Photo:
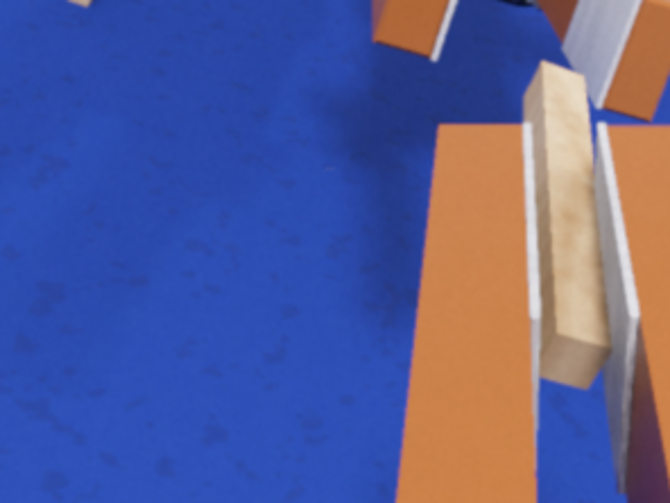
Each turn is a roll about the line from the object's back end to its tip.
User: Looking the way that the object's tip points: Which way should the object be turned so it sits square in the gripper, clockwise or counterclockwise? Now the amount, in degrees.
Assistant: counterclockwise, 23°
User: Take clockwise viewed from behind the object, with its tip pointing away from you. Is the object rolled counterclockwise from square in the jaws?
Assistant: no
